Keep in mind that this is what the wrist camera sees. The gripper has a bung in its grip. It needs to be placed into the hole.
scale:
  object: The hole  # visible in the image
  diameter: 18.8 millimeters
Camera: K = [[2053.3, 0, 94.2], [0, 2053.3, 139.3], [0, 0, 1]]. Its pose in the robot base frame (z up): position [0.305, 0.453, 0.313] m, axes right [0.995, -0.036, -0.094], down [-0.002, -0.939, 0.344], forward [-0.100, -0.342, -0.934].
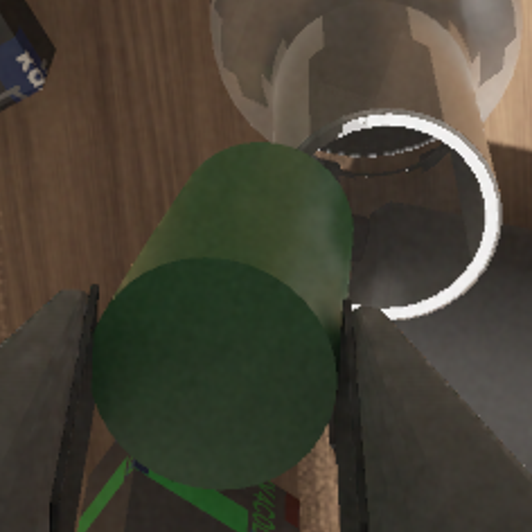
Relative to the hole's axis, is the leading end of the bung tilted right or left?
right
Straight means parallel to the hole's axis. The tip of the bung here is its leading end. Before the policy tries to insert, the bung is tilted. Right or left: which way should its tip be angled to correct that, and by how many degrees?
Left, 5.4 degrees
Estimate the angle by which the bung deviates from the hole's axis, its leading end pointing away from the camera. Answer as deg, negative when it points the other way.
3.9
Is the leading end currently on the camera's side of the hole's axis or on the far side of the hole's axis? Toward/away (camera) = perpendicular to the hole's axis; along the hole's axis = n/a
camera's side
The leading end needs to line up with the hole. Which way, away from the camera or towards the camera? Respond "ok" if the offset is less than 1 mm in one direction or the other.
away
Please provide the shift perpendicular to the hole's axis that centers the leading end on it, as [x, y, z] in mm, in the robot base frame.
[11.4, -1.6, 0.0]
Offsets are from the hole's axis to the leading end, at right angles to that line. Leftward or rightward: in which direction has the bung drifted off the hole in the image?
Leftward
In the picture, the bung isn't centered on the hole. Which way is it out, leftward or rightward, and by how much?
Leftward, 11.4 mm
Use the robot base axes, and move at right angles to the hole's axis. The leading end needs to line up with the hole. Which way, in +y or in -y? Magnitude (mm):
-y, 1.6 mm
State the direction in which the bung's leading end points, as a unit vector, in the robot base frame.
[0.10, -0.07, -0.99]
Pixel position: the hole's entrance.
(385, 218)
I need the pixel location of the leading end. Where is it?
(263, 227)
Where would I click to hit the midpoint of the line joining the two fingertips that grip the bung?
(217, 350)
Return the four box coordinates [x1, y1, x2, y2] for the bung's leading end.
[175, 142, 353, 311]
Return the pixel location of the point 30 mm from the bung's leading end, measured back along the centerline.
(220, 349)
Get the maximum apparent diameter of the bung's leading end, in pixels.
179 px
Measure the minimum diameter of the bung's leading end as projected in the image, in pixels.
167 px
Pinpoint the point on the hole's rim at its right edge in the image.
(485, 215)
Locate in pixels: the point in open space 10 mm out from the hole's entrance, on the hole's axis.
(389, 260)
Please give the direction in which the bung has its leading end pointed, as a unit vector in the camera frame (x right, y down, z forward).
[0.19, -0.28, 0.94]
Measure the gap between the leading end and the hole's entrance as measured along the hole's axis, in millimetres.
6.2 mm
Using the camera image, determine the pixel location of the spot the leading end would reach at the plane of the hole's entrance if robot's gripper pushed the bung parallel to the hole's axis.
(264, 202)
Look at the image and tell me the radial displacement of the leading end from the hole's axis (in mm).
11.6 mm
